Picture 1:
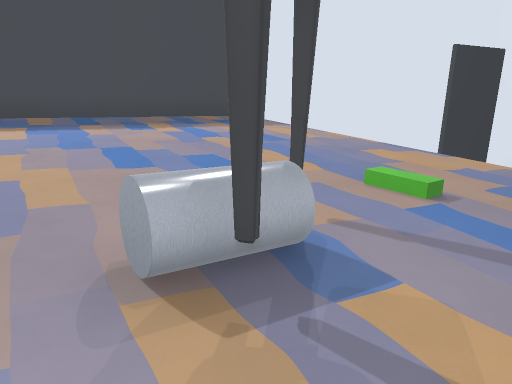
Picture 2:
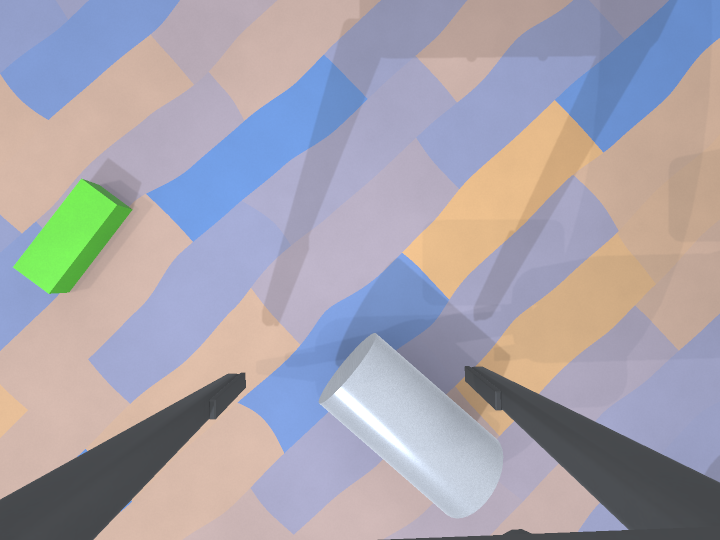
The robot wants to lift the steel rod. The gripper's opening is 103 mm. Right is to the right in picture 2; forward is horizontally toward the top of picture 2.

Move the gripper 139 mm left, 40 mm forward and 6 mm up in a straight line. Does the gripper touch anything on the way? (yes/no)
yes
